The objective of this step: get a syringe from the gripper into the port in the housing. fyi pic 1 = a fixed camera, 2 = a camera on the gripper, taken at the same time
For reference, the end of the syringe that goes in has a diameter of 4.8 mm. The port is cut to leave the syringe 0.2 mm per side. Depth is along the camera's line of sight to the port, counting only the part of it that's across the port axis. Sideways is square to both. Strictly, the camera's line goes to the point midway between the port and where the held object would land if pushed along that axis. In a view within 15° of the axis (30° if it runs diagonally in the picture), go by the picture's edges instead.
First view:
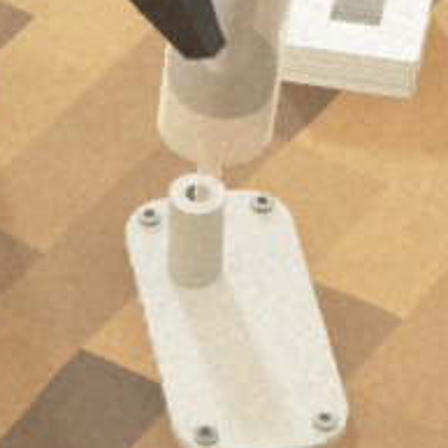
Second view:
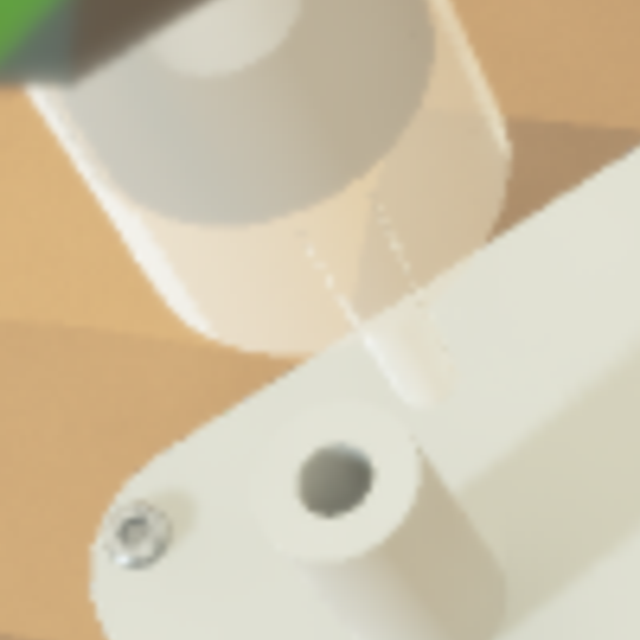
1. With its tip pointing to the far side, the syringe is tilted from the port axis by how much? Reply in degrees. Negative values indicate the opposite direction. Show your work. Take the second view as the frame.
If it were straight, the syringe would be seen about 31° from end-on
It's seen about 34° from end-on
Its upper end leans 34 - 31 = 3° to the far side, so its tip points to the near side
=> -3
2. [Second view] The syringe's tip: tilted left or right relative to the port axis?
Left
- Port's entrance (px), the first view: [197, 193]
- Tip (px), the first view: [203, 204]
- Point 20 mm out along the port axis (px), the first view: [201, 118]
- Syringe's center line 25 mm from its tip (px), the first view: [216, 112]
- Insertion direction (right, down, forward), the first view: [0.01, 0.64, 0.77]
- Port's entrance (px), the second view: [335, 479]
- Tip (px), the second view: [426, 380]
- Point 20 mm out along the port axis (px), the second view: [228, 340]
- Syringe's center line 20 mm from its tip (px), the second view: [331, 205]
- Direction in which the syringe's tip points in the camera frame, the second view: [0.35, 0.54, 0.77]
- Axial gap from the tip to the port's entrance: 5.2 mm
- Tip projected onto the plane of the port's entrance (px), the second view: [449, 415]
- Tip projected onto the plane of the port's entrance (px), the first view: [203, 223]
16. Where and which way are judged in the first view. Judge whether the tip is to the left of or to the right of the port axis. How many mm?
Right, 1.3 mm
